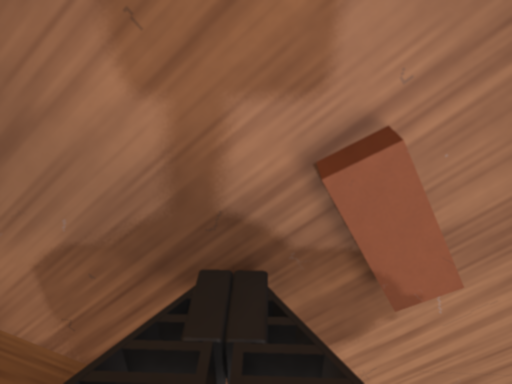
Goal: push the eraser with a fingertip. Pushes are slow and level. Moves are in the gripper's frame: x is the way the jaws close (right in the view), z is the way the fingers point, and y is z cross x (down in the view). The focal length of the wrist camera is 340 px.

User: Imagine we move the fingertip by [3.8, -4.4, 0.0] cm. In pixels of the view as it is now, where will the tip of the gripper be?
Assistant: [376, 167]

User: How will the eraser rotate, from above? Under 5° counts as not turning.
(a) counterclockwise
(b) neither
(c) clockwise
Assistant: c

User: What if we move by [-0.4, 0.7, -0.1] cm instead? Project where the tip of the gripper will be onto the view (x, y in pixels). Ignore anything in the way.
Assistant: [223, 309]
